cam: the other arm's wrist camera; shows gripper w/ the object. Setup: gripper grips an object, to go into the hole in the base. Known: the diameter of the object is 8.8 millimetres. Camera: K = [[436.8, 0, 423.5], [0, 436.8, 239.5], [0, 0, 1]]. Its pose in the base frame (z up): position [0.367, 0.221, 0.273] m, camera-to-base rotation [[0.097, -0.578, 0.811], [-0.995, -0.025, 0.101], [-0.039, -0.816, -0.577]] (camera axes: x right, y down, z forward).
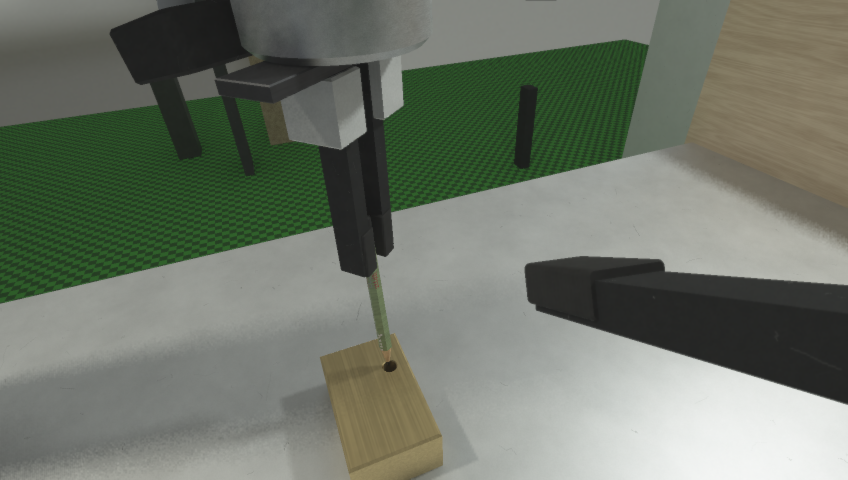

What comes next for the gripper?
Swing the object's top 5 degrees toward the camera, pivoting on its lower end. Move the object 0.6 mm right and 0.7 mm toward the camera. Then push it straight in.
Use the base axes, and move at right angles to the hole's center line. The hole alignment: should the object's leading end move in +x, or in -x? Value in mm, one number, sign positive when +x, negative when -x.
-0.5
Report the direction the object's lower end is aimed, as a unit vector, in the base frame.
[-0.07, -0.05, -1.00]
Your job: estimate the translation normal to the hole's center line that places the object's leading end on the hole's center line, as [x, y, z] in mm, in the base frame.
[-0.5, -0.7, 0.0]
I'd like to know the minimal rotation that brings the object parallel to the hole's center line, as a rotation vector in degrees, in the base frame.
[3, -4, 0]
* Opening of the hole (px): (389, 365)
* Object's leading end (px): (388, 365)
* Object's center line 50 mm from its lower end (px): (378, 308)
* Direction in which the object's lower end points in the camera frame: [0.09, 0.85, 0.51]
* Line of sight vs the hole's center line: 39 degrees
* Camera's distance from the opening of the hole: 30.9 cm
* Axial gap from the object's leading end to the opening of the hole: 0.2 mm
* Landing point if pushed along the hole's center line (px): (388, 365)
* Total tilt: 5 degrees
